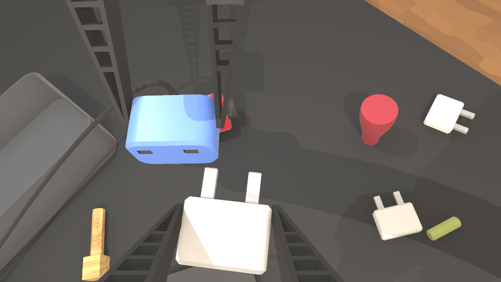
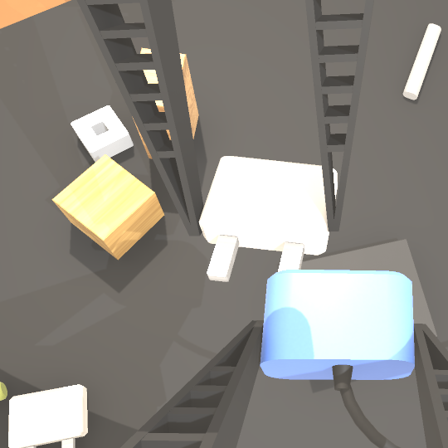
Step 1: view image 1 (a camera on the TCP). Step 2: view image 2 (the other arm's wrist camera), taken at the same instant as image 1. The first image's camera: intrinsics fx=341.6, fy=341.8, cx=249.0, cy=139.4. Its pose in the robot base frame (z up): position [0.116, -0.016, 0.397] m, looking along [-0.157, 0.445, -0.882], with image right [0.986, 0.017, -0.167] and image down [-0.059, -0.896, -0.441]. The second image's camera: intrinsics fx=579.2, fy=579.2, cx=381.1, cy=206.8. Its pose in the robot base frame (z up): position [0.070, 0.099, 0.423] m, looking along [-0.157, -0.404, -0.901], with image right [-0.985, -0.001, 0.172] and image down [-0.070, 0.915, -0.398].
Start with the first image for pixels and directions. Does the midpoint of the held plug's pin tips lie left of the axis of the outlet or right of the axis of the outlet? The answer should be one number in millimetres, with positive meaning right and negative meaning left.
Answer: 32
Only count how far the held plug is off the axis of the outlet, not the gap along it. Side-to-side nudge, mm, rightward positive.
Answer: -32 mm
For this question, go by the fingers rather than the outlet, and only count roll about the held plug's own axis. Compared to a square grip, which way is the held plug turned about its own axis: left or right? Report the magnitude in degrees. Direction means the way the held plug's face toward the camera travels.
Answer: left, 5.2°
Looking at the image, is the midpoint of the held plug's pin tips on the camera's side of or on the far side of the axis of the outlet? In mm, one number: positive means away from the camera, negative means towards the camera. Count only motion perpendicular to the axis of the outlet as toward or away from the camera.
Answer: 9
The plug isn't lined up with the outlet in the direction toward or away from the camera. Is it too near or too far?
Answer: Too far
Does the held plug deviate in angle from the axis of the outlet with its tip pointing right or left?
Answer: right
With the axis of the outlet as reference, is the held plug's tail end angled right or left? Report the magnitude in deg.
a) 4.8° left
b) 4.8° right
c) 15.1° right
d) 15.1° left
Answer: a
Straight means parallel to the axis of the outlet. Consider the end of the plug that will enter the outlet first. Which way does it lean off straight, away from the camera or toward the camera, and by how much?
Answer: Toward the camera, 9.7°
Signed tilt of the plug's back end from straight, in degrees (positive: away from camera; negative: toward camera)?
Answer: +9.7°
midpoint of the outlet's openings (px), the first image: (167, 151)
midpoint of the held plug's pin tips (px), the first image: (233, 170)
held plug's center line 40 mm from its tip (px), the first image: (222, 253)
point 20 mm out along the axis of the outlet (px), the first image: (163, 193)
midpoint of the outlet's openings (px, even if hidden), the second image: (344, 279)
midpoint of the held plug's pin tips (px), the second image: (251, 282)
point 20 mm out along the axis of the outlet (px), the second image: (345, 218)
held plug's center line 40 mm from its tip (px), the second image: (277, 184)
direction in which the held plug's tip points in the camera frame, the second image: [-0.10, 0.81, -0.58]
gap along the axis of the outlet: 4 mm
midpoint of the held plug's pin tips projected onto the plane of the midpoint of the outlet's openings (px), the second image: (250, 295)
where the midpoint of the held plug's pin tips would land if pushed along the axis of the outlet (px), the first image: (233, 162)
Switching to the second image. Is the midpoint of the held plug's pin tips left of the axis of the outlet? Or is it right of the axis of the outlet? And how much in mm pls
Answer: left, 28 mm
